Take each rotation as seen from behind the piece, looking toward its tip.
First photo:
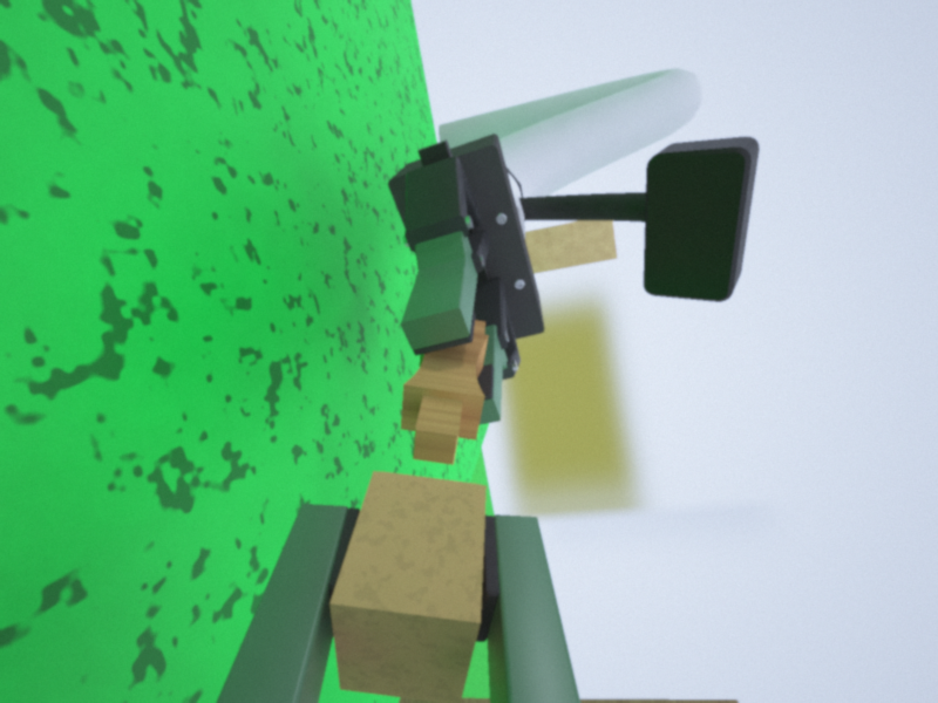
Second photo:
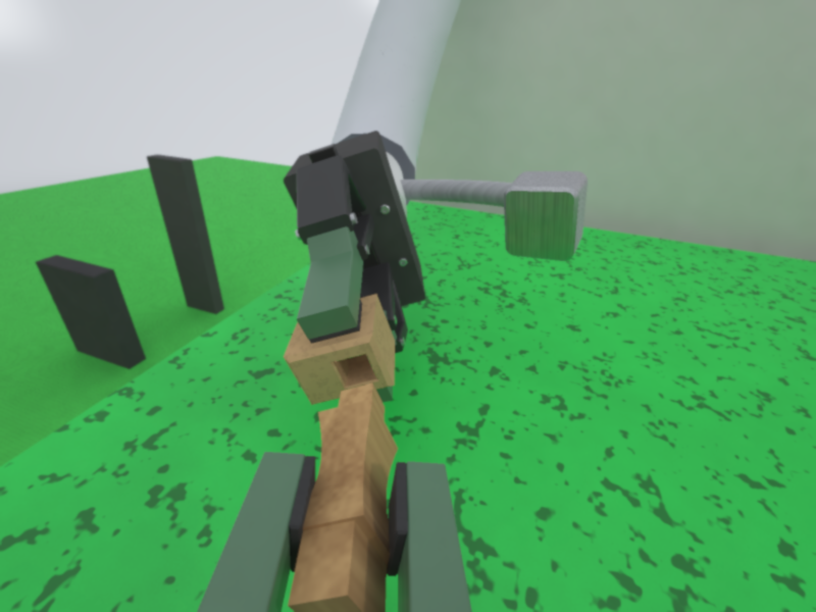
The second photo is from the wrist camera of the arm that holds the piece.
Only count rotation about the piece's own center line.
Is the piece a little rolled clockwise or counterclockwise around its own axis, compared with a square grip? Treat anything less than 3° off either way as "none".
Counterclockwise

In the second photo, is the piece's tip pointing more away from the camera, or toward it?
Away

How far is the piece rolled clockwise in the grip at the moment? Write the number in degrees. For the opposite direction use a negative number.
-25
